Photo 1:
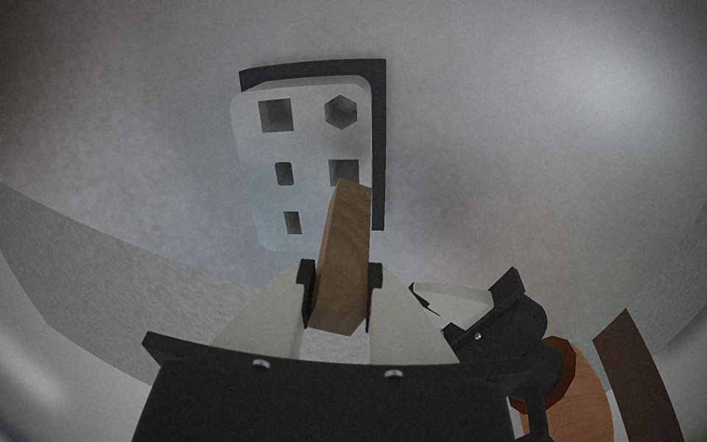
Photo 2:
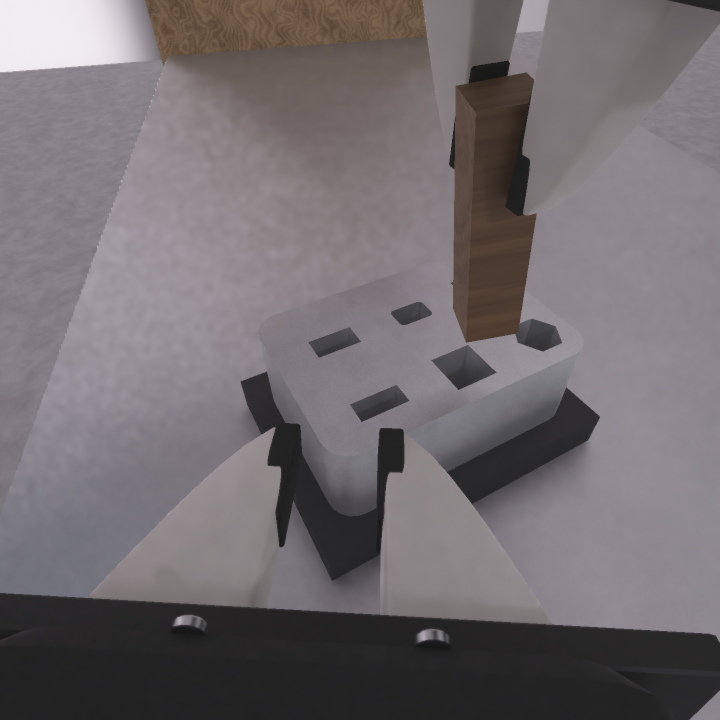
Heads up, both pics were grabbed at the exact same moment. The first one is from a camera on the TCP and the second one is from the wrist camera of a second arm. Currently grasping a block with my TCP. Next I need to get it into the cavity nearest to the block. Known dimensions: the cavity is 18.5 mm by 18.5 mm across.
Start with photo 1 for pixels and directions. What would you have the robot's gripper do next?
Swing the block's tail end 7° nearer to the camera, pivoting on its tip. Roll it 21° anticlockwise, as seen from its tail end. Move the block 5.7 mm to the left and 1.5 mm further from the camera. Then push it straight in.
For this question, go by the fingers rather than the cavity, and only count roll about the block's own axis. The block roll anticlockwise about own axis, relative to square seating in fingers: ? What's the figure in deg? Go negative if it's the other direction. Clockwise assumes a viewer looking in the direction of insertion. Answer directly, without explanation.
-18
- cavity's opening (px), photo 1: (344, 173)
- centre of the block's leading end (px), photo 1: (349, 195)
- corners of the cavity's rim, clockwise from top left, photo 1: (328, 159), (358, 159), (359, 186), (330, 186)
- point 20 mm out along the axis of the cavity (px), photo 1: (340, 188)
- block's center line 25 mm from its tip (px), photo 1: (345, 227)
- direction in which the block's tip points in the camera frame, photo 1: [0.07, -0.67, 0.74]
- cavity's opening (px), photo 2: (463, 366)
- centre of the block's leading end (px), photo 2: (484, 320)
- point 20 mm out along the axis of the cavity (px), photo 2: (470, 328)
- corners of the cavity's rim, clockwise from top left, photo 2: (431, 360), (468, 344), (496, 372), (458, 390)
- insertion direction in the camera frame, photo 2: [0.03, 0.71, 0.71]
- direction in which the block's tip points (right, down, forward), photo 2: [0.13, 0.66, 0.74]
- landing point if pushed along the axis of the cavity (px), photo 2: (473, 375)
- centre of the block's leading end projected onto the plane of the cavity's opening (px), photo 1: (353, 172)
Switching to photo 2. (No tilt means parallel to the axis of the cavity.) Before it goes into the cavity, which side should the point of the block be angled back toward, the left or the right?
It should be angled back toward the left.
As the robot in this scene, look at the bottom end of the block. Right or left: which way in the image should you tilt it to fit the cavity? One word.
left
